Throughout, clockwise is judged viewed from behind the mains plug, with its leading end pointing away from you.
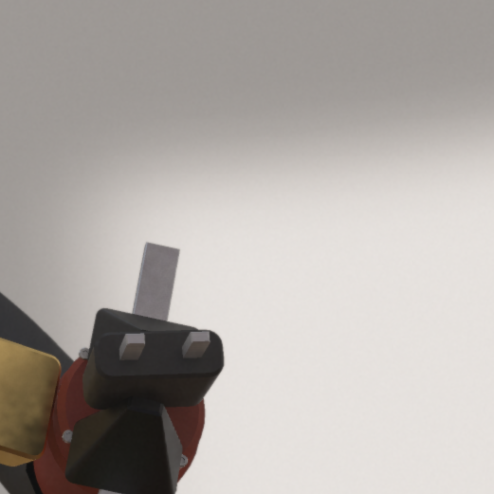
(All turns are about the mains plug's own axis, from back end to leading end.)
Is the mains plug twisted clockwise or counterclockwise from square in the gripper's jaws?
Clockwise

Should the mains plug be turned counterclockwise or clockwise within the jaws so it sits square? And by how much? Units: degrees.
Counterclockwise, 14°
